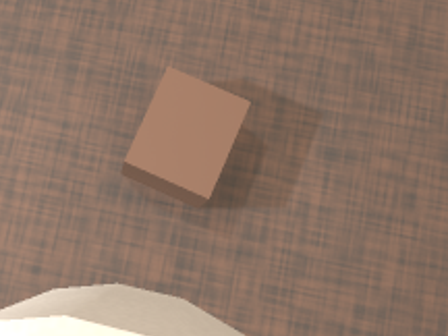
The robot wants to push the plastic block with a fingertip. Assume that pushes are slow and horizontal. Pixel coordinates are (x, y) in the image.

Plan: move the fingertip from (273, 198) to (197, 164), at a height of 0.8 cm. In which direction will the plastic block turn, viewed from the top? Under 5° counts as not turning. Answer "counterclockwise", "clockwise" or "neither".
clockwise

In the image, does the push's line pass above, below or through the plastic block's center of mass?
Below it
